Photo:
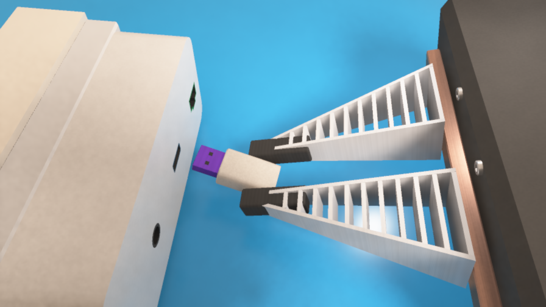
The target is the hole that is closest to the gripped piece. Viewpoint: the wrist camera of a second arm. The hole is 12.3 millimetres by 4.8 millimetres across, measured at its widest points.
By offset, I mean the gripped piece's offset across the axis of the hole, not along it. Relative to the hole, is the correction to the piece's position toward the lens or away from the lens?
Toward the lens
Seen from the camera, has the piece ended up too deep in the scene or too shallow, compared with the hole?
Too deep
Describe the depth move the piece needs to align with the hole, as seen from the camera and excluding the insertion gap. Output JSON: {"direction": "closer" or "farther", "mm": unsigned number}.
{"direction": "closer", "mm": 5}
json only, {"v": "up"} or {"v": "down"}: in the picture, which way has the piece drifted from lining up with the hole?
{"v": "up"}
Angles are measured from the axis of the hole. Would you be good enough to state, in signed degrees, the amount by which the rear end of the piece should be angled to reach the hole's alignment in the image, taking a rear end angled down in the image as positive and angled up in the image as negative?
-13.9°
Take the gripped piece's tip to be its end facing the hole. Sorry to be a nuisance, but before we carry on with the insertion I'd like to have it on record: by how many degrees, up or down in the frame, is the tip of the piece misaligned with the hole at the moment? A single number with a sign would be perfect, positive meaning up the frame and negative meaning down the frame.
+13.9°
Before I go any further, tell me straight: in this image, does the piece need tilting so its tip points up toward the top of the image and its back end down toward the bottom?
No
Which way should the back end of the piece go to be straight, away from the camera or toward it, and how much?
Toward the camera, 3.7 degrees.
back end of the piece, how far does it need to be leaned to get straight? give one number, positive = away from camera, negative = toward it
-3.7°
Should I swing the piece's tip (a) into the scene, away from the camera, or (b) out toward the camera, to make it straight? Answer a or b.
a
